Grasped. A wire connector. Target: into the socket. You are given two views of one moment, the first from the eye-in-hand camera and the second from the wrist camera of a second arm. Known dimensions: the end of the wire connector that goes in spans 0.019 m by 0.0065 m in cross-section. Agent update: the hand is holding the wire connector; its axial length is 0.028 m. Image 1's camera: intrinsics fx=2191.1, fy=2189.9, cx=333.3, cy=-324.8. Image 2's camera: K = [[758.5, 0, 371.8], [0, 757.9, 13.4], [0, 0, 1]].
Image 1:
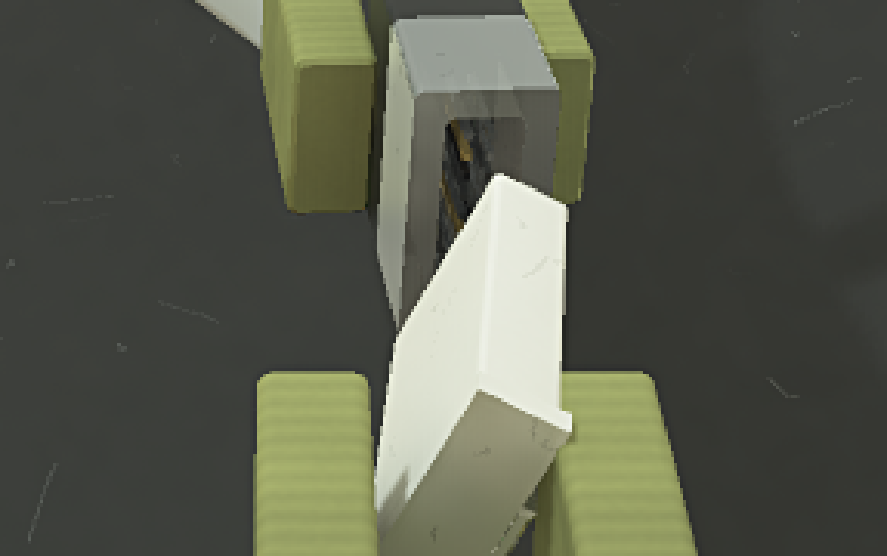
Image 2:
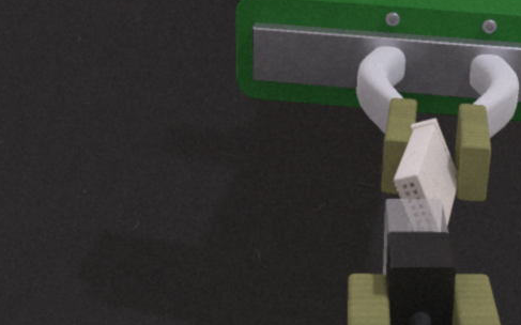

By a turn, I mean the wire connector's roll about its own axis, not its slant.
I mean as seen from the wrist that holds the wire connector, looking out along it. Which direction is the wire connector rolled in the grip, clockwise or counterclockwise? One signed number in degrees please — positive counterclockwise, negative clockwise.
-24

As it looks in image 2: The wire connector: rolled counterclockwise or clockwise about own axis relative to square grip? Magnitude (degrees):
Counterclockwise, 24°

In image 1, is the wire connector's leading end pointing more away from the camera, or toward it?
Away
